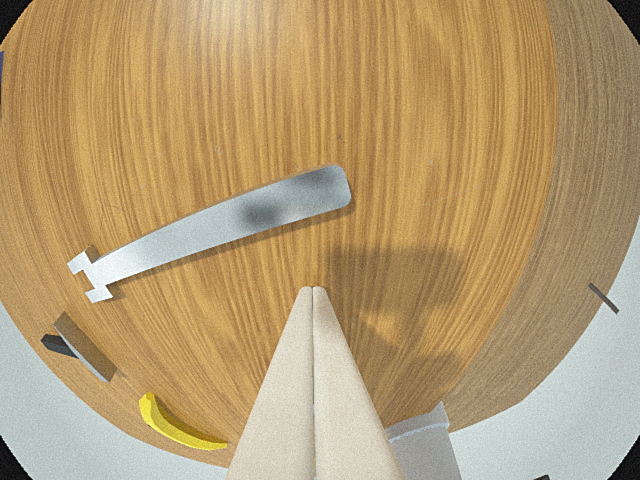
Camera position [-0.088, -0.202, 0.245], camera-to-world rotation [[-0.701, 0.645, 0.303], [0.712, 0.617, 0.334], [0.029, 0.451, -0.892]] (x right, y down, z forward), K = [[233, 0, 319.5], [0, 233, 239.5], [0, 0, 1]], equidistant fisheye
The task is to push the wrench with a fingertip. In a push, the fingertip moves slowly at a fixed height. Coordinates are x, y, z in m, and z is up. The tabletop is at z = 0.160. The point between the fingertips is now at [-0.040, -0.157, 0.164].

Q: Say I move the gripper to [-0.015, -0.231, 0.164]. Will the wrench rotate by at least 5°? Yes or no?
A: Yes
